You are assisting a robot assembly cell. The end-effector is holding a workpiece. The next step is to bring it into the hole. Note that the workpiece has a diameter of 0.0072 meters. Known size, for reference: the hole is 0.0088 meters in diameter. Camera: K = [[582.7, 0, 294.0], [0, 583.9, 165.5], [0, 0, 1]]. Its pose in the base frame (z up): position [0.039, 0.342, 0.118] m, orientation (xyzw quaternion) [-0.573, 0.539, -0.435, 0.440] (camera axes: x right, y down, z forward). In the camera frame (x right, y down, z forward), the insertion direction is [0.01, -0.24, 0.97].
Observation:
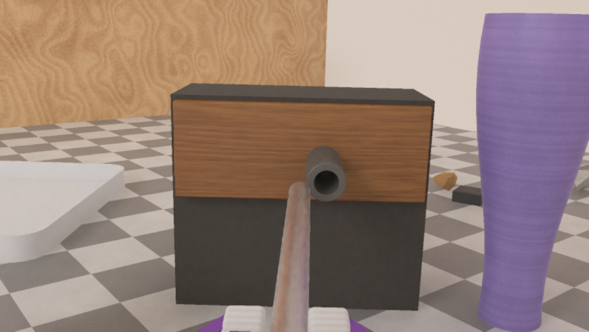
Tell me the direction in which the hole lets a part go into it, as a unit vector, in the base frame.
[1.00, 0.03, 0.00]
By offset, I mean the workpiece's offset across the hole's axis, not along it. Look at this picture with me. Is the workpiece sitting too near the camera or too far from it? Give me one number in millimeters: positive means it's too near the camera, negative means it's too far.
-1 mm
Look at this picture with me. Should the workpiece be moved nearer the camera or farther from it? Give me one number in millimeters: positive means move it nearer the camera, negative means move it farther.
+1 mm
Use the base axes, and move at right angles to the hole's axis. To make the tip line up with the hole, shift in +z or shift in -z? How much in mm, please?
2 mm +z
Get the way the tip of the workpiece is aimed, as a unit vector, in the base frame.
[1.00, 0.01, 0.01]
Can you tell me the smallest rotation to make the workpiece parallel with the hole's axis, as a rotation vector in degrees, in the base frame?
[0, 0, 1]
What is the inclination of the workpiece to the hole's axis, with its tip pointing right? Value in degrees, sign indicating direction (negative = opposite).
+1
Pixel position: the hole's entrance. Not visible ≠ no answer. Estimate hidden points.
[326, 182]
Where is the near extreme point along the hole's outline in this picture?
[325, 170]
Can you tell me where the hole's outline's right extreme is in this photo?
[339, 181]
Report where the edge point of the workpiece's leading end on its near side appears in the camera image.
[298, 181]
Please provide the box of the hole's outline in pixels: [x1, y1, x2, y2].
[313, 170, 339, 194]
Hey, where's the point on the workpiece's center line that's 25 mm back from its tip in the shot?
[297, 215]
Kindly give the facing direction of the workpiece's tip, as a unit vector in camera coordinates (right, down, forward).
[0.03, -0.24, 0.97]
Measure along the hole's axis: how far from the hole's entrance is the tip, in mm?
6 mm
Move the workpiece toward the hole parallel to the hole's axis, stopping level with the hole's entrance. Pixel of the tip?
[299, 186]
